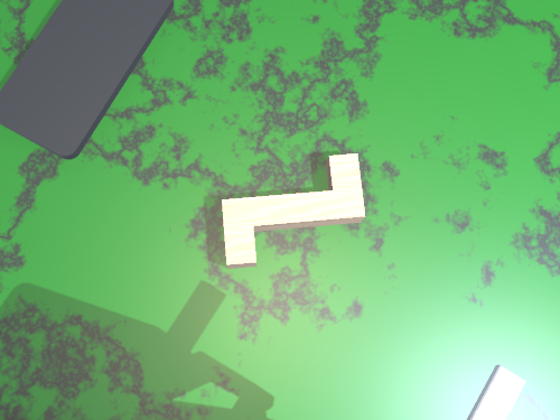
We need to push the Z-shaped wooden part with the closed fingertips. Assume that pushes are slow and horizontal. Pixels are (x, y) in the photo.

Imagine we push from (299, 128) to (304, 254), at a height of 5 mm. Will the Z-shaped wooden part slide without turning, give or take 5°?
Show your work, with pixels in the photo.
In the photo, it goes mostly down.
The center of mass is at (292, 211).
The push's line passes right of the center of mass.
Pushing down, right of the center of mass, turns it clockwise.
Answer: No
